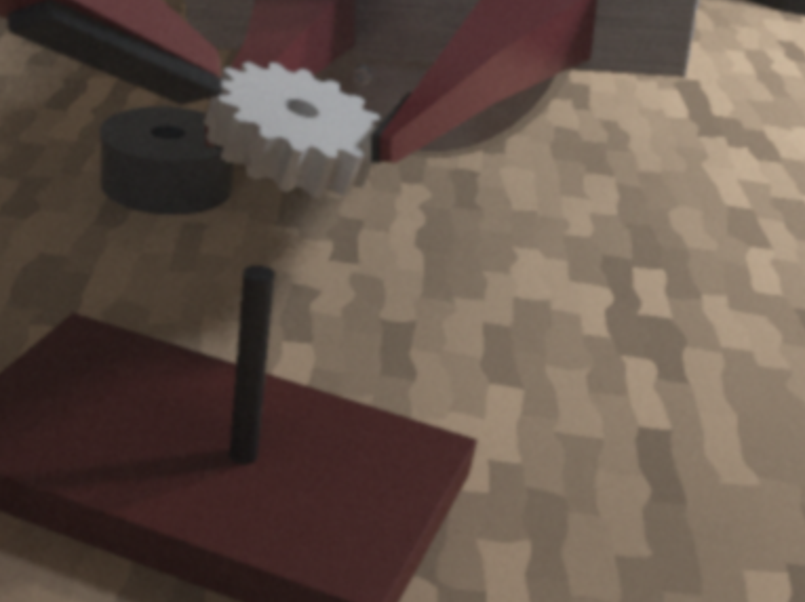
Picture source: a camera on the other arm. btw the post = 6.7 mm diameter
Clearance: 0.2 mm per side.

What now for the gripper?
Tilt the held cog's top 12.3° to the left and 4.6° further from the camera, pivoting on its lower end. Shift the held cog 4 mm to the left and 8 mm nearer to the camera. Then guide it straight on.
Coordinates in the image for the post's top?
[259, 272]
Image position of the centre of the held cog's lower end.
[288, 147]
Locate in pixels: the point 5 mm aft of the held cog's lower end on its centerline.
[296, 125]
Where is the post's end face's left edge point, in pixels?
[243, 271]
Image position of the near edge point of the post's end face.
[258, 280]
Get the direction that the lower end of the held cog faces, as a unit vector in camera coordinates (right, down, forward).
[-0.27, 0.68, 0.68]
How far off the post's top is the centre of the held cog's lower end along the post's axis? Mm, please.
24 mm
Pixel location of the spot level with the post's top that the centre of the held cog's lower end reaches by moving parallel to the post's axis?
[278, 255]
